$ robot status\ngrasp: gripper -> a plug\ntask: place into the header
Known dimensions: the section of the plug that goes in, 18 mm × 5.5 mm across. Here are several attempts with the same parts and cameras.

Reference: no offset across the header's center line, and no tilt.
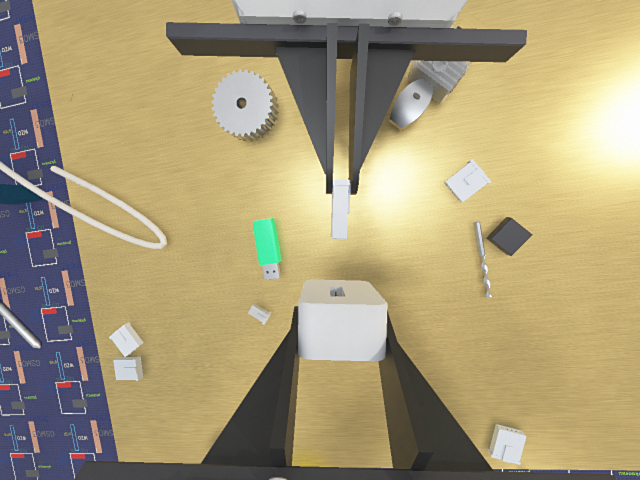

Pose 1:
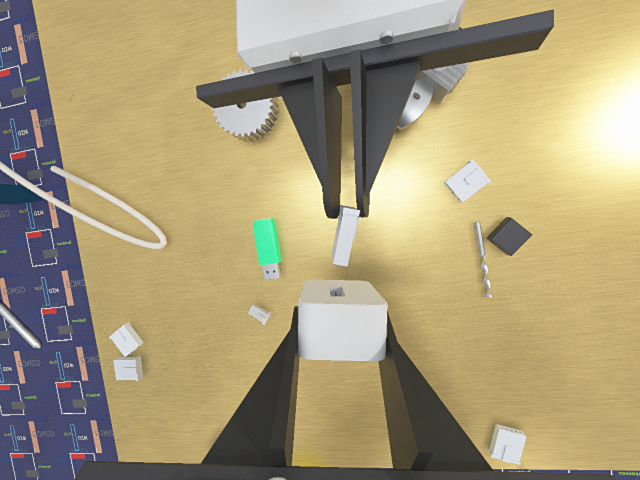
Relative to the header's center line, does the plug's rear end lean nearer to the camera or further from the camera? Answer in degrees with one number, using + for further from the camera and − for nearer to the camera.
-6.7
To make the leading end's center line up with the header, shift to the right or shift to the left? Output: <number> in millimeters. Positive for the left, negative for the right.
0.5
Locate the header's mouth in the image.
(336, 291)
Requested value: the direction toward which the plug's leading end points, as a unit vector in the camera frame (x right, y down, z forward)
[-0.18, 0.97, 0.17]

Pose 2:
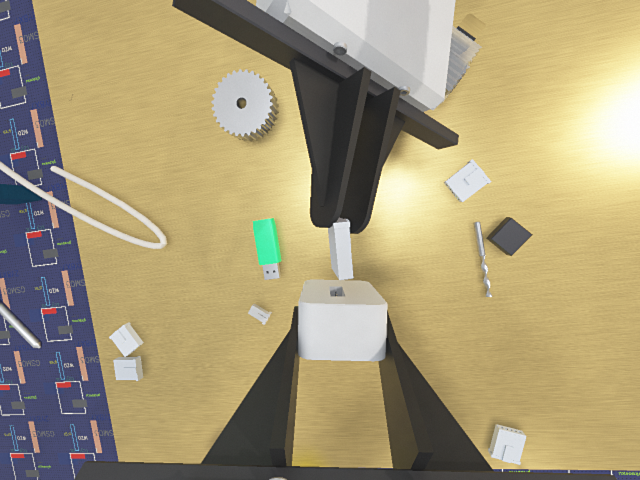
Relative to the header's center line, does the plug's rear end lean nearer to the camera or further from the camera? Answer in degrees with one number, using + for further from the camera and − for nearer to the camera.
-7.2
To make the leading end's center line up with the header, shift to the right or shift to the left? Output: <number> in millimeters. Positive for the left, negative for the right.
1.9
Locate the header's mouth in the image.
(336, 291)
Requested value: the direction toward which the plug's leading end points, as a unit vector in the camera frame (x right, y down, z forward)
[0.10, 0.98, 0.16]

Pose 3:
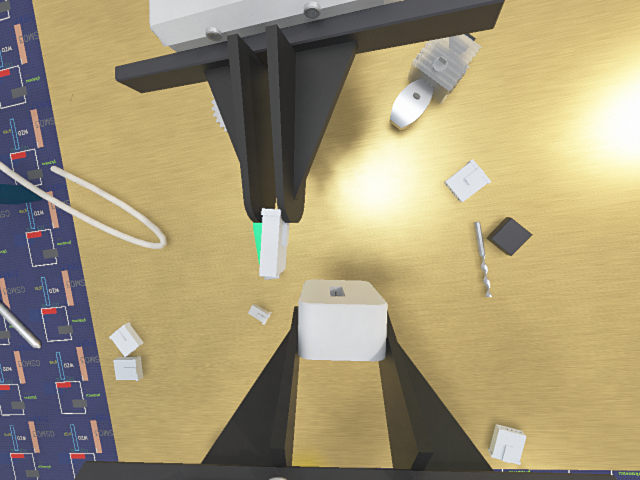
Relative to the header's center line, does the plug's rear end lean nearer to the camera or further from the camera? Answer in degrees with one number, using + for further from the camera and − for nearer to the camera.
-0.2
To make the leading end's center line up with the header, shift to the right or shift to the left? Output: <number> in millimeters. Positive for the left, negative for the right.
-24.2
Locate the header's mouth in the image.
(336, 291)
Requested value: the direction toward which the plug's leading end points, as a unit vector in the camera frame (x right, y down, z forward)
[-0.07, 1.00, 0.05]

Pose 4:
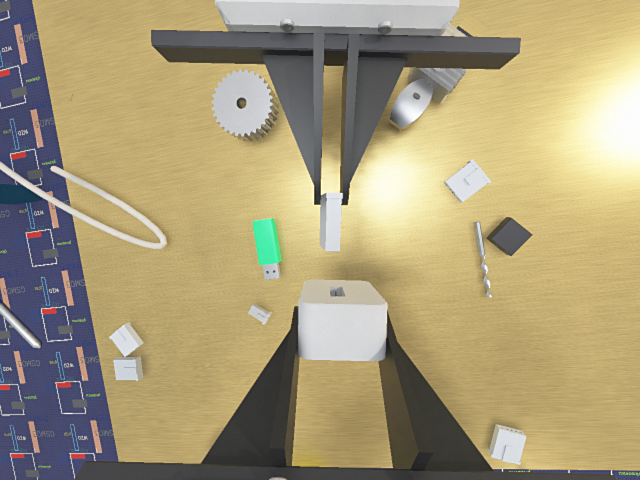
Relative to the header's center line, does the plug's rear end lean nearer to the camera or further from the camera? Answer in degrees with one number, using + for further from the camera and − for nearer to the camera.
-2.5
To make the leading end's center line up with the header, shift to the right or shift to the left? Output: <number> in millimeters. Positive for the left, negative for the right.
-3.7
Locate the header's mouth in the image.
(336, 291)
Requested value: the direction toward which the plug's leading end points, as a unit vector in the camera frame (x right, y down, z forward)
[-0.02, 1.00, 0.09]

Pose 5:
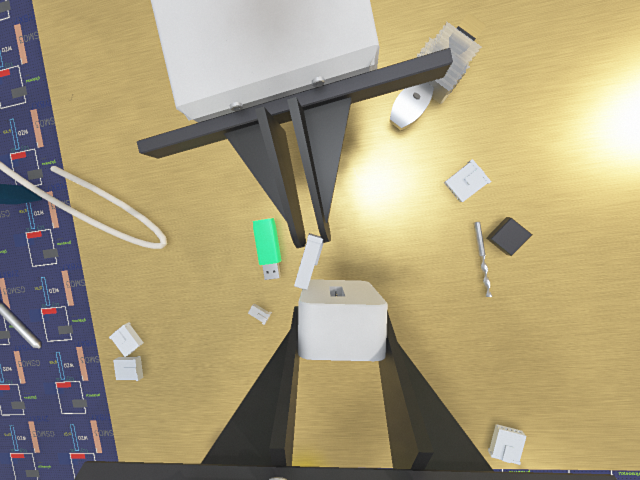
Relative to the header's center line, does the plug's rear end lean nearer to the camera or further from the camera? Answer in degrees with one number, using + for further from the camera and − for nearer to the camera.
-0.4
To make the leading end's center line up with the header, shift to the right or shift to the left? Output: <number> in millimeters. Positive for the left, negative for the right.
-15.1
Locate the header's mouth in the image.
(336, 291)
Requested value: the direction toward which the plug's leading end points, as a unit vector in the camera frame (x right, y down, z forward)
[-0.28, 0.96, 0.05]

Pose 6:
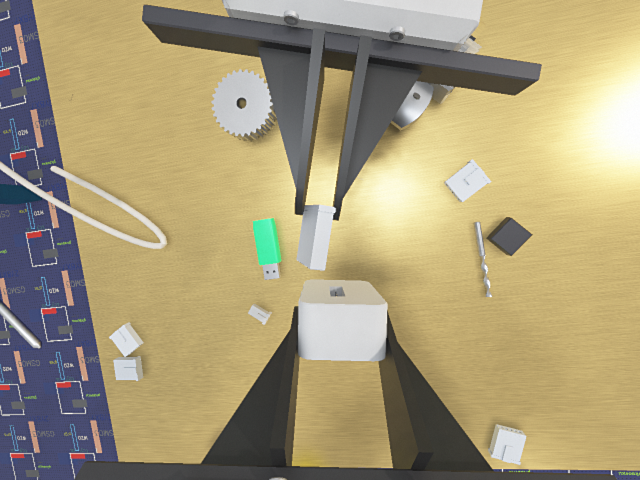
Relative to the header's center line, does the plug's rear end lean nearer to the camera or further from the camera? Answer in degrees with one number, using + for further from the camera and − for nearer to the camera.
-0.5
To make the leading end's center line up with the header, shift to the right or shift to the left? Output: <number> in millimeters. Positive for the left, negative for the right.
-10.8
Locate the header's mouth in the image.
(336, 291)
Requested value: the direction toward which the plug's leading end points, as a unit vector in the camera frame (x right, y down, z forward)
[-0.15, 0.99, 0.06]

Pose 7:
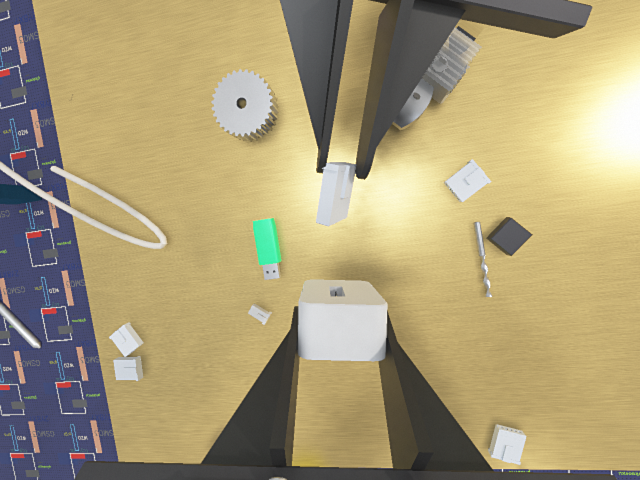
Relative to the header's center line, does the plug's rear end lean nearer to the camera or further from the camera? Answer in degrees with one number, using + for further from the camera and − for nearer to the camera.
-16.8
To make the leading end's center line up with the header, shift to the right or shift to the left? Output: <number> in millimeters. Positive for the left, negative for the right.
-2.5
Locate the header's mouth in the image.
(336, 291)
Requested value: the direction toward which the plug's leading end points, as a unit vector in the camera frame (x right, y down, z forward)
[-0.15, 0.93, 0.34]
